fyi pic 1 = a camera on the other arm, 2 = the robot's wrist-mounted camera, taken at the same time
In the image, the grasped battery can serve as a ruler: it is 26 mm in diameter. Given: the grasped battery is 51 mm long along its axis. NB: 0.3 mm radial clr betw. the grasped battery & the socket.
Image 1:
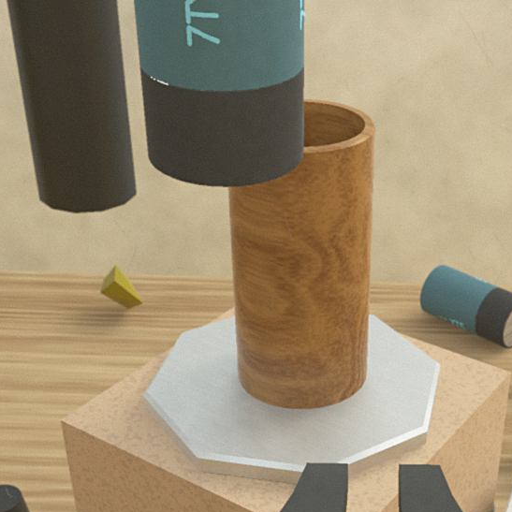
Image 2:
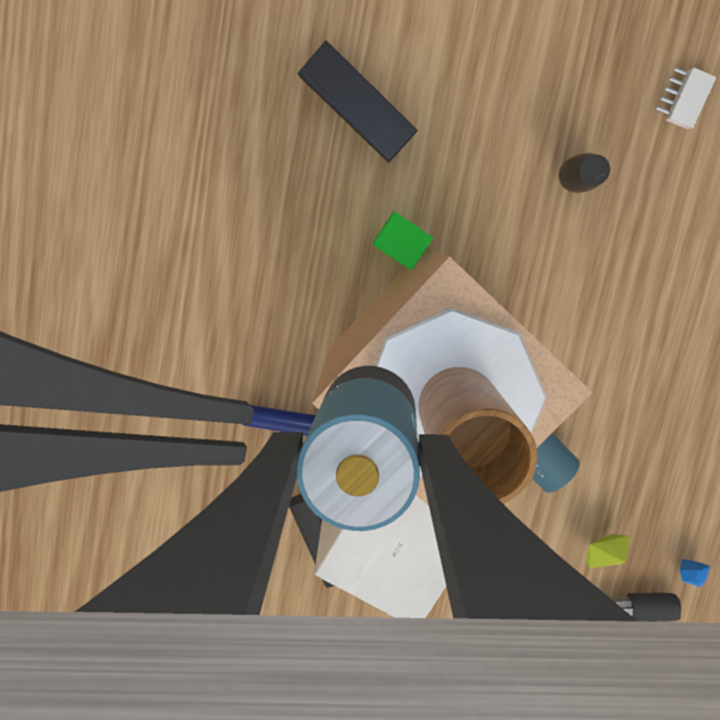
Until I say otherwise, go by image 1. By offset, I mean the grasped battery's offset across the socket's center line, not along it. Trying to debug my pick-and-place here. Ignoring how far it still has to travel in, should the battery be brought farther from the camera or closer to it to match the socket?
Farther

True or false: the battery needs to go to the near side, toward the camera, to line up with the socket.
False

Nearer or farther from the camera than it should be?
nearer

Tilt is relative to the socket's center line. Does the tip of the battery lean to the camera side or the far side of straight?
It leans to the far side, by 3°.

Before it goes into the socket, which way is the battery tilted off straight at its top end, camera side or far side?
Camera side

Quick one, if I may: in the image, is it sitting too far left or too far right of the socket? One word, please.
left
